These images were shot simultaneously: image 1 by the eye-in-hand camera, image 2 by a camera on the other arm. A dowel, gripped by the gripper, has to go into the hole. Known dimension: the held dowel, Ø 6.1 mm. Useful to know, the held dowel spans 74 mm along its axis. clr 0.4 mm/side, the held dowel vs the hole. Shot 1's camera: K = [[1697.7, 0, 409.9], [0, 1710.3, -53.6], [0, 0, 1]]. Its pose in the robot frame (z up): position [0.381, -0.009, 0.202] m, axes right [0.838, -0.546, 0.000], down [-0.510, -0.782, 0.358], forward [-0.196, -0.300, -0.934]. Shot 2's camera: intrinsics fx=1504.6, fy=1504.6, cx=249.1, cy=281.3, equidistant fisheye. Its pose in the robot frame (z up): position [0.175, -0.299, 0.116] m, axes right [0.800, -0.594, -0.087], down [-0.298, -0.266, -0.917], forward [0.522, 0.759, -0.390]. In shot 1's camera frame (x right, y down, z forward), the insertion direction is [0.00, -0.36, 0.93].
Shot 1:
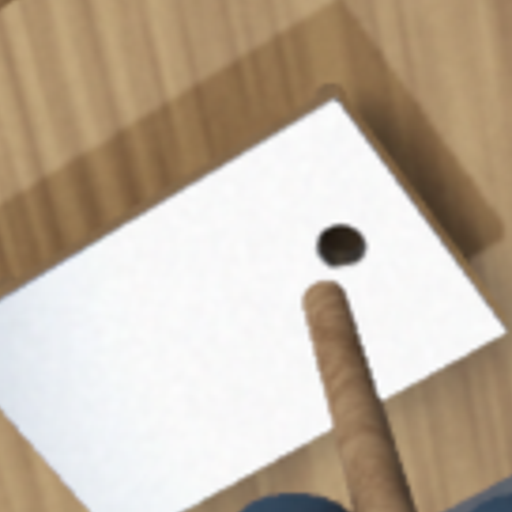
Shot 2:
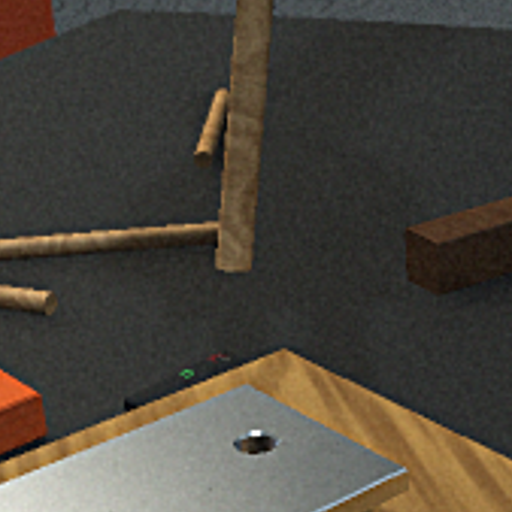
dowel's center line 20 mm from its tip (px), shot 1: [346, 377]
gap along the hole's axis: 29 mm
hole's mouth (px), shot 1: [341, 247]
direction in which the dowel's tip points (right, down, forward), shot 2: [-0.08, 0.96, 0.27]
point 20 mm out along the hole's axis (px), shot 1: [335, 326]
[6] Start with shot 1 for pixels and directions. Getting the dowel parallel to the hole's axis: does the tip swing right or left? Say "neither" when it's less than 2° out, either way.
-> right
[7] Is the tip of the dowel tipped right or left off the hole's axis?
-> left
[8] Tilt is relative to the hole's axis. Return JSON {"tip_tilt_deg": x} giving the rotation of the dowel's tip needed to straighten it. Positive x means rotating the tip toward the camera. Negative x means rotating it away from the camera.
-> {"tip_tilt_deg": 8}
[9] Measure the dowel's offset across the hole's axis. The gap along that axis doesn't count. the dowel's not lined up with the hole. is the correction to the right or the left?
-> to the right
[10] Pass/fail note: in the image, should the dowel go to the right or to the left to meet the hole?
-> To the right
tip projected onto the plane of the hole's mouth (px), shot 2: [248, 416]
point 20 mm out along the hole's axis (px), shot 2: [246, 338]
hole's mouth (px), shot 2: [256, 442]
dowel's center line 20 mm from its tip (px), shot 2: [243, 152]
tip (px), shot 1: [324, 301]
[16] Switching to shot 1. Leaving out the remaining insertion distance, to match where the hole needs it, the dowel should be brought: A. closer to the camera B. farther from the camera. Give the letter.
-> B
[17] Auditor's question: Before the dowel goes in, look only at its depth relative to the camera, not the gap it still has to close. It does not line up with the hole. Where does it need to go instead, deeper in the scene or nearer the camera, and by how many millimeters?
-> Deeper in the scene, 10 mm
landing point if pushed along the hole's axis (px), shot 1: [334, 186]
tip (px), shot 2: [233, 267]
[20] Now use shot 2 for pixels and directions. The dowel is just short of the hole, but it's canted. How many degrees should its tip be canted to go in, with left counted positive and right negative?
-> -10°
